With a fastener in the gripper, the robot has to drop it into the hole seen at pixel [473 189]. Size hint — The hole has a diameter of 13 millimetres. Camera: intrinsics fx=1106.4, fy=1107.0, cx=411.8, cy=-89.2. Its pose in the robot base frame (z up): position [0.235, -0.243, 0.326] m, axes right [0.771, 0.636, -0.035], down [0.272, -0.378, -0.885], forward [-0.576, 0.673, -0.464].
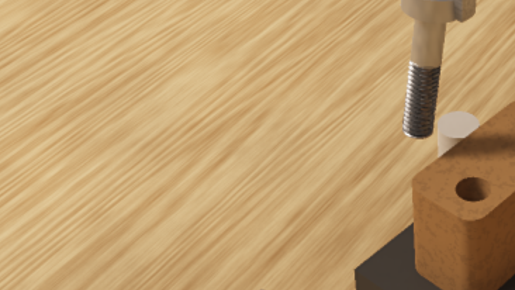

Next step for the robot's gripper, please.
Swing the fastener's top 8 degrees left and 6 degrees towards the camera, pivoting on its tip. Shift the fastener 19.9 mm right and 23.7 mm towards the camera. Then guide it straight in.

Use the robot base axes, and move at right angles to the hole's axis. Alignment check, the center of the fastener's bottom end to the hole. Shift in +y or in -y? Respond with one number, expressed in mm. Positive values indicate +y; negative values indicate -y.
-5.9

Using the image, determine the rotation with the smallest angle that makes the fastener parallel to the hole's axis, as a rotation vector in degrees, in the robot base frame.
[10, -2, 0]

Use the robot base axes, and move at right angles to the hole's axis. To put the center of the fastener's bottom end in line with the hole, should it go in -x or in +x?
+x

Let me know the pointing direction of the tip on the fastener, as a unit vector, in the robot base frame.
[-0.04, -0.17, -0.98]

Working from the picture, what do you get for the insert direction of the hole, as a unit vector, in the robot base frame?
[0.00, 0.00, -1.00]
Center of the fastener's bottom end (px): [417, 131]
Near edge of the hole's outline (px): [474, 201]
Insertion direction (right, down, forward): [0.04, 0.88, 0.46]
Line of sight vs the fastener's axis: 58 degrees
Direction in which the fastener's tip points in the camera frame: [-0.10, 0.93, 0.36]
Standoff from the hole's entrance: 7.7 mm
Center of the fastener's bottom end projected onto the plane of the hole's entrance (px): [418, 147]
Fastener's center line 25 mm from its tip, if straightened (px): [415, 76]
